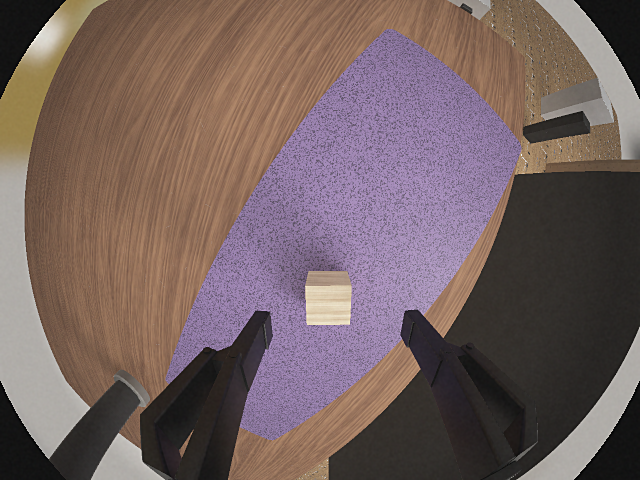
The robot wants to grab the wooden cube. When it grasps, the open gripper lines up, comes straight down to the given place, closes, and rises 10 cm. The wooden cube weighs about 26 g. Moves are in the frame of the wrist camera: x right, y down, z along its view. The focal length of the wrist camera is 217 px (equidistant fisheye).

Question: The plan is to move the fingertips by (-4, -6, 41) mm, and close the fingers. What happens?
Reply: It's held firmly, and lifts cleanly.
